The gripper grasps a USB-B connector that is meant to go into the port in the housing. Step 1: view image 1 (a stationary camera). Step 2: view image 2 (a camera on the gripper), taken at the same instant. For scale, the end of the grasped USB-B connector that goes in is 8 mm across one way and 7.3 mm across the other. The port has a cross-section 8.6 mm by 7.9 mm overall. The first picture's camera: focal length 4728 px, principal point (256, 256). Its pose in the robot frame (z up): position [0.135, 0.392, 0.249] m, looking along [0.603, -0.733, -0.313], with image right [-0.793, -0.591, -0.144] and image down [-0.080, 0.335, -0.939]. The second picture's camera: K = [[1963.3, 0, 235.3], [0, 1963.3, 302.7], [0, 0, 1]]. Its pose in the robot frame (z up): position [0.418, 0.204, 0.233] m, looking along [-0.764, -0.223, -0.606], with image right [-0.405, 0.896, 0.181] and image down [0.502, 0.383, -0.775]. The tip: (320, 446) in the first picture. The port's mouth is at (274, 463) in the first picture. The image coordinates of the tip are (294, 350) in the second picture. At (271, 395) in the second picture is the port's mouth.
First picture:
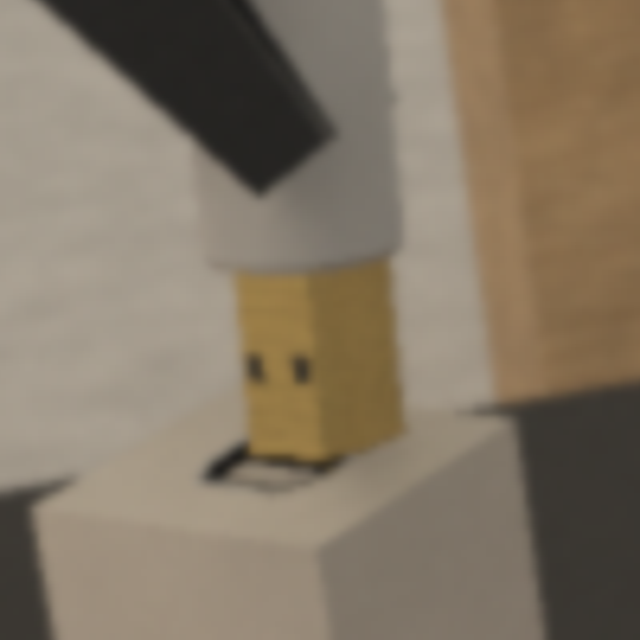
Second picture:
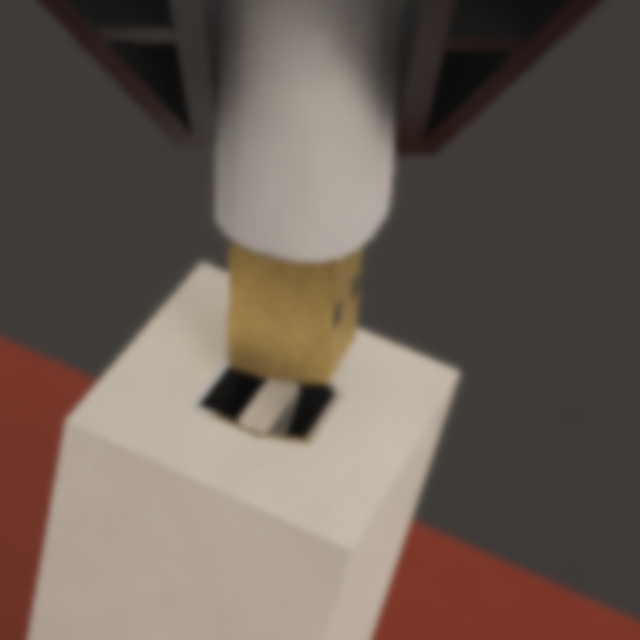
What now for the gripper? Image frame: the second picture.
Swing the USB-B connector's upper end 9° right, pivoting on its tip. Move the USB-B connector 0.8 mm left and 3.7 mm toward the camera. Then slide it straight in.
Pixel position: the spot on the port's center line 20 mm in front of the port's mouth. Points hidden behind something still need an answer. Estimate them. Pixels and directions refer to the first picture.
(228, 163)
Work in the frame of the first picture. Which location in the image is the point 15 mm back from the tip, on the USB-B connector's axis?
(299, 210)
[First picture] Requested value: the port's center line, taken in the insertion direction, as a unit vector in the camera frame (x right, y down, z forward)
[0.14, 0.94, 0.31]
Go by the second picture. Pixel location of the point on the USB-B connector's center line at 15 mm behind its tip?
(303, 176)
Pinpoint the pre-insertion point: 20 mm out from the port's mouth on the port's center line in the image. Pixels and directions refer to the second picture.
(329, 166)
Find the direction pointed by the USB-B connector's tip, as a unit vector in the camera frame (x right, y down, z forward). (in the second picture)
[-0.02, 0.80, 0.60]
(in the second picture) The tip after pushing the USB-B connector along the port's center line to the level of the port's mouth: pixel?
(290, 366)
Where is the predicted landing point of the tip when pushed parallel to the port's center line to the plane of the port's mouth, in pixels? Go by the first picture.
(323, 468)
